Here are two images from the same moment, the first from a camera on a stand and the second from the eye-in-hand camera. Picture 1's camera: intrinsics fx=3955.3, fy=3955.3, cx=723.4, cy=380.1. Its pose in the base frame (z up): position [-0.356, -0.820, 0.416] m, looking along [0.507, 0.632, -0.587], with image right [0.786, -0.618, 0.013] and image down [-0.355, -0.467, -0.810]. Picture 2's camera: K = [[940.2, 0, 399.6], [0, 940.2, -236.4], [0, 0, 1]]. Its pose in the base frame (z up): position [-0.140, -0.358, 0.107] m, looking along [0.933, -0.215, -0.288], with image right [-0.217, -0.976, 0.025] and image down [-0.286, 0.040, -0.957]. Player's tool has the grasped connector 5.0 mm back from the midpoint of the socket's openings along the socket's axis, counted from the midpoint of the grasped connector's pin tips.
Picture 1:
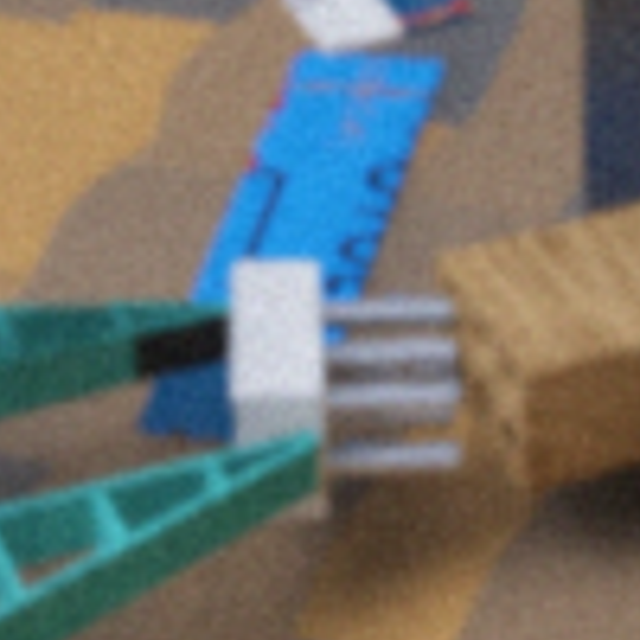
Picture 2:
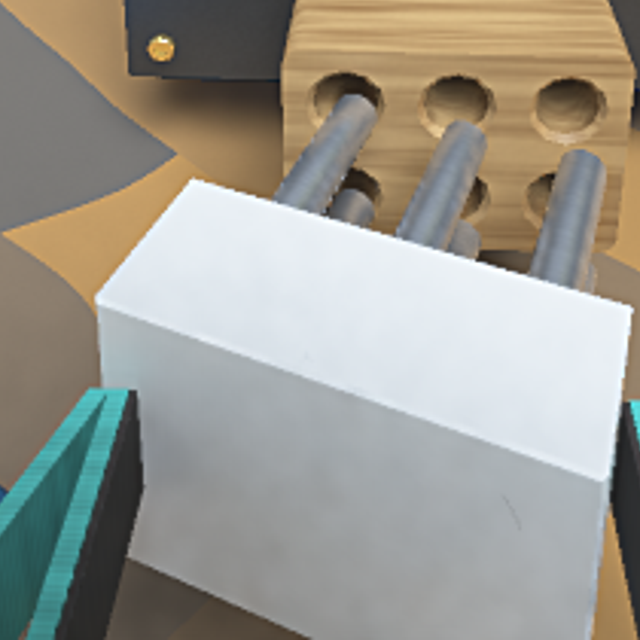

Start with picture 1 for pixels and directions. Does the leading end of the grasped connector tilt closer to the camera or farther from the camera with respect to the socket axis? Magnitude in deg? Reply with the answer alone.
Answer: closer, 15°

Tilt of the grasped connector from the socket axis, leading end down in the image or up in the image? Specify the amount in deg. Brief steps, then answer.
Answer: Leading end at (453, 383)
30 mm back along its center line: (269, 390)
If it were straight, that would be at (280, 428)
The difference has a component of 40.4 px up in the image
At about 6.18 px/mm, that's 40.4 / 6.18 = 6.5 mm
Its back end leans asin(6.5 / 30) = 13° that way, so its leading end points down in the image
=> down, 13°
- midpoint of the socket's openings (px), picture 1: (480, 372)
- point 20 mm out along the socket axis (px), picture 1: (366, 402)
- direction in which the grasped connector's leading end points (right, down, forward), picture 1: [0.99, -0.04, 0.11]
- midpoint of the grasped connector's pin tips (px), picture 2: (462, 190)
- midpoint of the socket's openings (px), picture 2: (454, 154)
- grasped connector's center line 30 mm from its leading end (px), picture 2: (353, 452)
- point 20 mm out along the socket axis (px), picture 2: (466, 309)
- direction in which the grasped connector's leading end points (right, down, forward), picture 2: [0.33, -0.25, 0.91]
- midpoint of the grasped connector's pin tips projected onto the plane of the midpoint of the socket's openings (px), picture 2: (459, 157)
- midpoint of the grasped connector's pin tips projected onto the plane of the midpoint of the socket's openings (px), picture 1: (482, 376)
